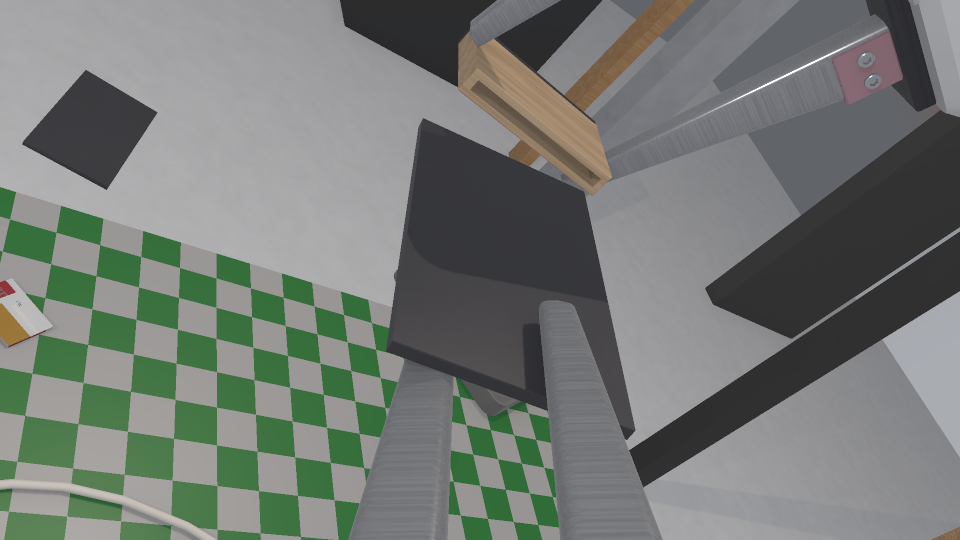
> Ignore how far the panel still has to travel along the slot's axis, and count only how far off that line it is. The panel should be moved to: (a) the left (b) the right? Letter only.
b
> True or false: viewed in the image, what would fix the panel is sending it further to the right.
True
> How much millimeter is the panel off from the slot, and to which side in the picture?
10.6 mm to the left
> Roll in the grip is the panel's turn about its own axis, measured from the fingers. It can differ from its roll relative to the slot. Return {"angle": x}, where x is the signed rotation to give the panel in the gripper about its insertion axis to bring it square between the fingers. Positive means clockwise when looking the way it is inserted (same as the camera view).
{"angle": -29}
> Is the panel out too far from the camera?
No
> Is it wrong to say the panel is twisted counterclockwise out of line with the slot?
No
